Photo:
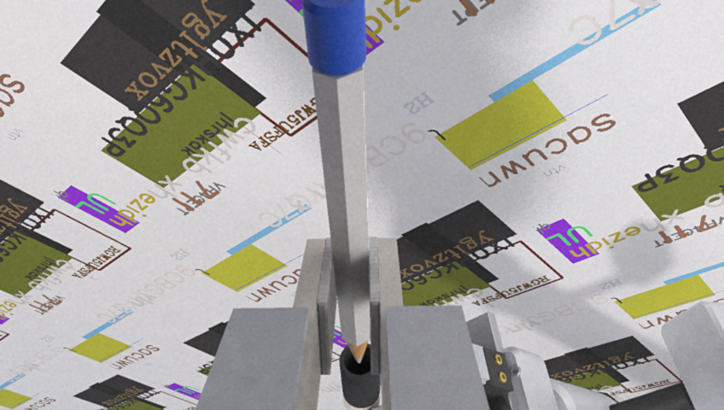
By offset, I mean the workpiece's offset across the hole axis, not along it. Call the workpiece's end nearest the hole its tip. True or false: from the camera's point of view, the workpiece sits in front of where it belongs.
True
